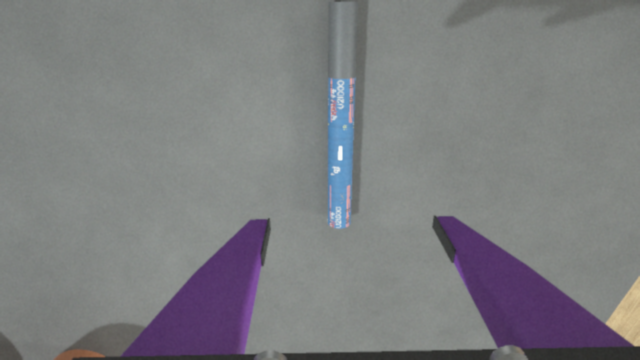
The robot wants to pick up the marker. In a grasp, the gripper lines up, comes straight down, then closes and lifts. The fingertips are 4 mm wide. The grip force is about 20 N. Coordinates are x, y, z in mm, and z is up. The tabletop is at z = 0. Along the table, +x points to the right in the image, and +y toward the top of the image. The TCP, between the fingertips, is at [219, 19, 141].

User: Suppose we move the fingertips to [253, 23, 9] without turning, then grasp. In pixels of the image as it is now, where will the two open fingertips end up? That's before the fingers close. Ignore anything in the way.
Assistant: [349, 103] and [426, 102]

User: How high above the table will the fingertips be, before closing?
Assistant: 9 mm

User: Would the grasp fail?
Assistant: Yes
